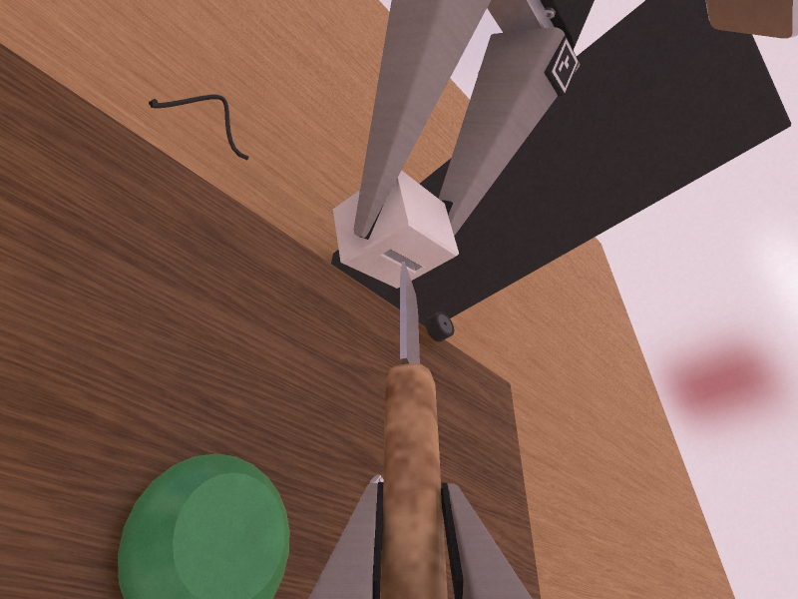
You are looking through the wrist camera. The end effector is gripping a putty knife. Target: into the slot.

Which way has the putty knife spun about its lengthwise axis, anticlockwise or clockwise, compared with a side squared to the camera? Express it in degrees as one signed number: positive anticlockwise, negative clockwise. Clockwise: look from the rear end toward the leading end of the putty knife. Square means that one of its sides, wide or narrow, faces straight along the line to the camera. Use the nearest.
13
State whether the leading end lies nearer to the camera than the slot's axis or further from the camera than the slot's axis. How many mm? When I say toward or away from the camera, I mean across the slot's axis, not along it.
Nearer, 6.2 mm
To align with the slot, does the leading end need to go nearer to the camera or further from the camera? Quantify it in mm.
Further, 6.2 mm
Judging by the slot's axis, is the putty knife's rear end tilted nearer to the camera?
Yes
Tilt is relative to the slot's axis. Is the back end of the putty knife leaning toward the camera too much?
Yes
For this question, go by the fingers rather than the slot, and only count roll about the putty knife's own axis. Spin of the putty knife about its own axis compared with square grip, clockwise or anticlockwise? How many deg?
Anticlockwise, 15 deg
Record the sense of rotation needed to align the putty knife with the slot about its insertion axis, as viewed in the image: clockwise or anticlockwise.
anticlockwise
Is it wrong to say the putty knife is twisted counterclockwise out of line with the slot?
Yes
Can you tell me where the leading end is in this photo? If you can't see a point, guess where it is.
[409, 278]
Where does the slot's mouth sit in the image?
[403, 261]
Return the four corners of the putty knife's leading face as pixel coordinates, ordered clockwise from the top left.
[401, 261], [404, 261], [415, 294], [413, 294]
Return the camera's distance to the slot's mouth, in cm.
18.6 cm
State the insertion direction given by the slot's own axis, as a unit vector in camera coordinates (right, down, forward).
[-0.17, -0.87, 0.46]
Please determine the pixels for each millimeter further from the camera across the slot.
1.3
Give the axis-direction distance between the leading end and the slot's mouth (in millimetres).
11.4 mm
